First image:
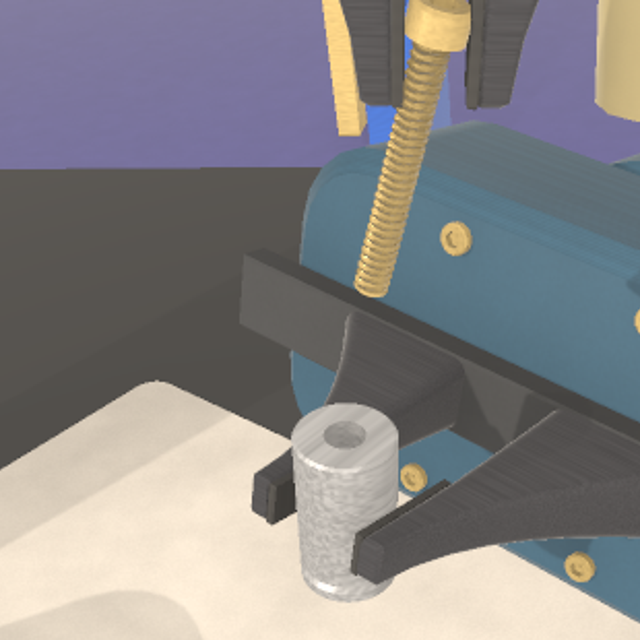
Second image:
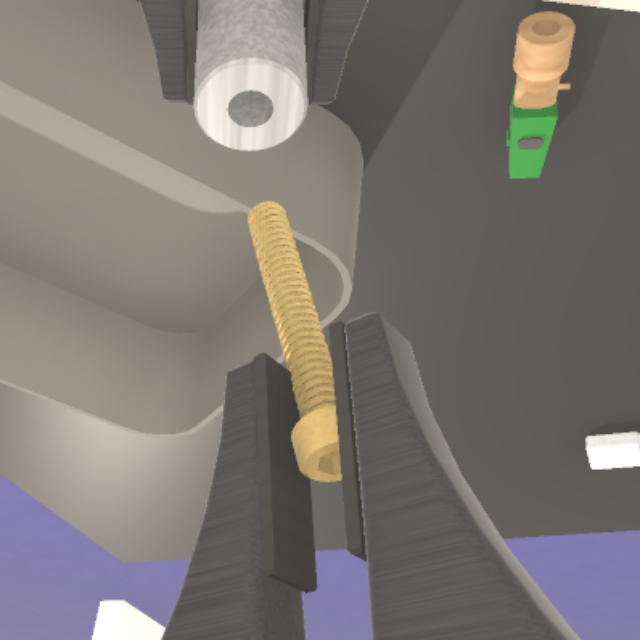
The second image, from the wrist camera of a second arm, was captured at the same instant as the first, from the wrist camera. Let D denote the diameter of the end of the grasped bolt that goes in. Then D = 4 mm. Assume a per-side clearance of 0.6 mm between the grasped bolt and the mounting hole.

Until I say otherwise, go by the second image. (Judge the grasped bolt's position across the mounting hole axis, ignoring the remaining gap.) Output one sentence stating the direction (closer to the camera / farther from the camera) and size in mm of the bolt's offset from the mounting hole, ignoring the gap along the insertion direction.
The bolt is 3.4 mm closer to the camera.
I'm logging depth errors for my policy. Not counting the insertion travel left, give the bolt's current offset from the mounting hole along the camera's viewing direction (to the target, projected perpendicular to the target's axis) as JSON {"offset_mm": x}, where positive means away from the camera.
{"offset_mm": -3.4}
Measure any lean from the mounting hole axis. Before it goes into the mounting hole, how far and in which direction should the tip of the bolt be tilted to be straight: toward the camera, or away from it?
8° toward the camera
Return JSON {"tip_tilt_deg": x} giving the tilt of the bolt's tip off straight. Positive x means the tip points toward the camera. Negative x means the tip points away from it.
{"tip_tilt_deg": -8}
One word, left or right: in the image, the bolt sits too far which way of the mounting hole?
right
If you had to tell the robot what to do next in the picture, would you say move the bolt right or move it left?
I'd say move it left.
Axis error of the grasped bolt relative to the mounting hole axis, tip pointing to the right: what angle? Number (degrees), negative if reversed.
-10
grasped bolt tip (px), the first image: (370, 288)
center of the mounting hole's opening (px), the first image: (344, 434)
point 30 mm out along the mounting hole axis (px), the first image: (337, 212)
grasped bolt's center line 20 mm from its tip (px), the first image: (413, 117)
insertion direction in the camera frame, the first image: [-0.02, 0.69, 0.72]
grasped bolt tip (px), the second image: (266, 216)
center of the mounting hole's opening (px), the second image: (250, 109)
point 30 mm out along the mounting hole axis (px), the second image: (250, 317)
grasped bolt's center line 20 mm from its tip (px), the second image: (307, 359)
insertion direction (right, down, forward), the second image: [0.03, -0.87, 0.49]
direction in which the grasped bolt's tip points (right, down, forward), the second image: [-0.14, -0.78, 0.61]
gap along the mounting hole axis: 19.7 mm
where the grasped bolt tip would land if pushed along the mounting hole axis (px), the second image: (264, 84)
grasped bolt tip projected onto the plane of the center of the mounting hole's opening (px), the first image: (371, 425)
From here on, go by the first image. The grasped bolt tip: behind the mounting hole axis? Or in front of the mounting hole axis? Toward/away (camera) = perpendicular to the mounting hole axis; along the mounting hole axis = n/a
behind
